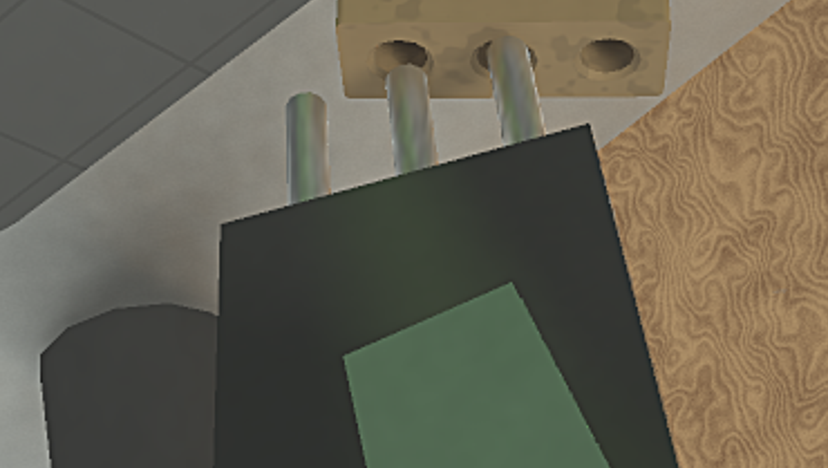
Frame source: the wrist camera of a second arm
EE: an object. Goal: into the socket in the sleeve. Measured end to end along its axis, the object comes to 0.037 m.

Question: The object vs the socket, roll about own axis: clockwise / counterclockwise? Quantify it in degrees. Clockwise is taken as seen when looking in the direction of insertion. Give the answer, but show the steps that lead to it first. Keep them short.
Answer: Across its tip, its midline runs from (288, 114) to (525, 48)
Matched to the socket, that would run from (282, 91) to (529, 71)
So it's rolled about 13° counterclockwise
Answer: 13° counterclockwise

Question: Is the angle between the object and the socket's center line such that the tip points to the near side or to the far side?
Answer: far side

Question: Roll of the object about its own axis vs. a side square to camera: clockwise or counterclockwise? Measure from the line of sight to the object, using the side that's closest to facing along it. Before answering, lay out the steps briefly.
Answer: Across its tip, its midline runs from (288, 114) to (525, 48)
Square to the camera, that would run from (282, 95) to (528, 67)
So it's rolled about 11° counterclockwise
Answer: counterclockwise

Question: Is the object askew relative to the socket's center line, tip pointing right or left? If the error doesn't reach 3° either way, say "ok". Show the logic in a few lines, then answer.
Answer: Tip at (406, 81)
10 mm back along its center line: (421, 209)
If it were straight, that would be at (400, 256)
The difference has a component of 21.6 px right
At about 22.51 px/mm, that's 21.6 / 22.51 = 1.0 mm
Its back end leans asin(1.0 / 10) = 6° that way, so its tip points left
Answer: left

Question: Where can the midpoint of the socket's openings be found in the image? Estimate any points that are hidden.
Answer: (503, 61)

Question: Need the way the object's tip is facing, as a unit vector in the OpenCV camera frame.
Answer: [-0.12, -0.61, 0.78]

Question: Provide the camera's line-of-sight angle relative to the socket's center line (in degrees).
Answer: 51

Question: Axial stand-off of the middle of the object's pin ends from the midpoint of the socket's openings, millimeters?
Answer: 1.3 mm

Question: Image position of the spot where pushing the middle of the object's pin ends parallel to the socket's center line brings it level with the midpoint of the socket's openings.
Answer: (407, 59)
